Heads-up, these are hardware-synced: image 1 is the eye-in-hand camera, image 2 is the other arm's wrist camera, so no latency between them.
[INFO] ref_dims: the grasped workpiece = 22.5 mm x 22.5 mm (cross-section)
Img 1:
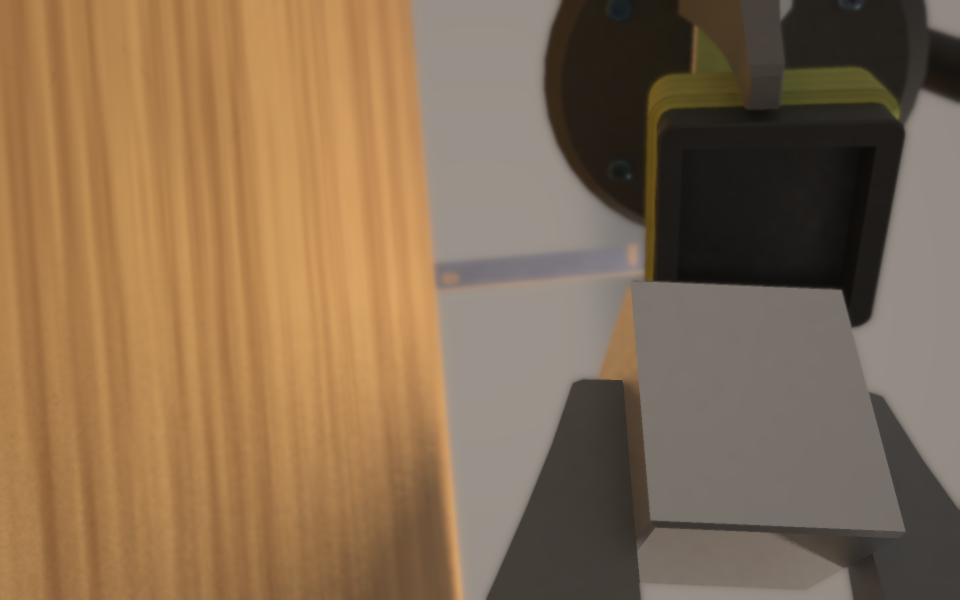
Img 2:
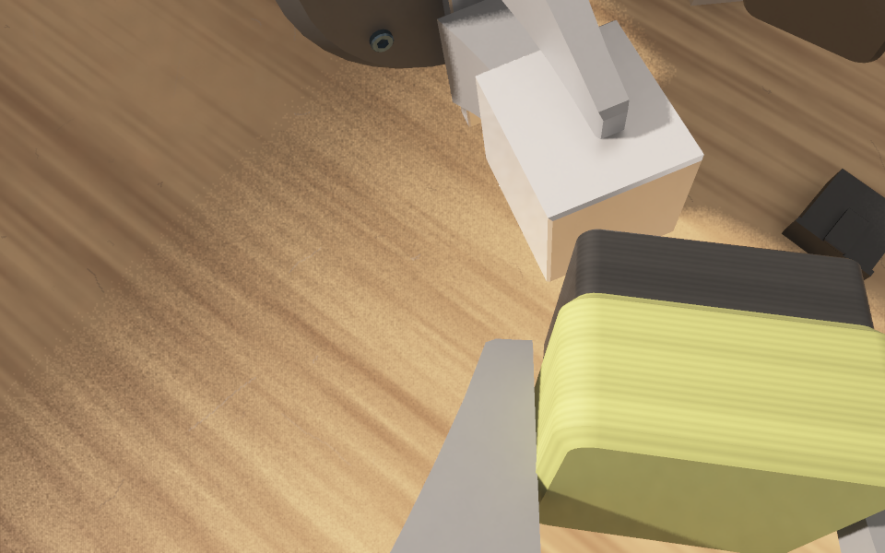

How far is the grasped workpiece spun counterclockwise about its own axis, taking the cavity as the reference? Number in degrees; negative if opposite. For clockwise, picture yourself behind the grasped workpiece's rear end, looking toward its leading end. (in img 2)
-10
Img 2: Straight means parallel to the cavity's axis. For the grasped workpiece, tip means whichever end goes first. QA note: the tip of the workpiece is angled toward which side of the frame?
Right
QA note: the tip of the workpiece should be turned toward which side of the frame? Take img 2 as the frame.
Left
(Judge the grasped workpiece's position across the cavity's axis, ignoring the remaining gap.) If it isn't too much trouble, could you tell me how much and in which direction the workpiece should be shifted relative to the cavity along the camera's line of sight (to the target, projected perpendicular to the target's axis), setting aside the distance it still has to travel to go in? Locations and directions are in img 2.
6.8 mm toward the camera
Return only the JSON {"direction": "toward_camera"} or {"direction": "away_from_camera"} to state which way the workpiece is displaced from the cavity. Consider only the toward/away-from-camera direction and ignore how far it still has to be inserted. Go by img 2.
{"direction": "away_from_camera"}
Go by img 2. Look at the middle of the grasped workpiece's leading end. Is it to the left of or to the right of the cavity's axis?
left
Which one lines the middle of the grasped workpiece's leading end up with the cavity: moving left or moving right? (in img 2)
right
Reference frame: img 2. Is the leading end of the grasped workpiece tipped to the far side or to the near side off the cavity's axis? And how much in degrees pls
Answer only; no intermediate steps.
15° to the far side
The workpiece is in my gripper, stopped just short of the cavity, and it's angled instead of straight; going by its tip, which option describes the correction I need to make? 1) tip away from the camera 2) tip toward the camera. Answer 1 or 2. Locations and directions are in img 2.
2
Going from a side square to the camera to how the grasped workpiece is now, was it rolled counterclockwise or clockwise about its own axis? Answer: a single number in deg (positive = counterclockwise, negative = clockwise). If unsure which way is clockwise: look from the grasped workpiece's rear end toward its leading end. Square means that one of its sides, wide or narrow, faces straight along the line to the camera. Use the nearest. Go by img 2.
+17
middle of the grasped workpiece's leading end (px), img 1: [706, 334]
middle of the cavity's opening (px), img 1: [768, 231]
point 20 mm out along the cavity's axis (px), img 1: [789, 304]
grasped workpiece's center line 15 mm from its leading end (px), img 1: [723, 454]
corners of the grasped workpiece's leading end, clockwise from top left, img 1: [633, 280], [834, 288], [766, 379], [602, 372]
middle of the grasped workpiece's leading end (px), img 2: [619, 226]
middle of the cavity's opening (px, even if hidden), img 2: [679, 310]
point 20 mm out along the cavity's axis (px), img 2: [672, 184]
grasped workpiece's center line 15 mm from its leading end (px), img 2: [574, 147]
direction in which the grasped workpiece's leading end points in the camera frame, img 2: [0.36, 0.85, -0.40]
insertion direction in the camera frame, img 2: [-0.13, 0.84, -0.53]
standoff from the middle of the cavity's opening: 18.2 mm
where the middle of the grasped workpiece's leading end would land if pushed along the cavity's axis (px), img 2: [618, 336]
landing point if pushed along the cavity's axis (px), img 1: [700, 267]
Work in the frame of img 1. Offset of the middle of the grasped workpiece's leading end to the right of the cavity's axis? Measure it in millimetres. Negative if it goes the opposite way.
-9.5
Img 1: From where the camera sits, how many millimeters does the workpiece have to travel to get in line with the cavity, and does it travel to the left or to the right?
9.5 mm, to the right
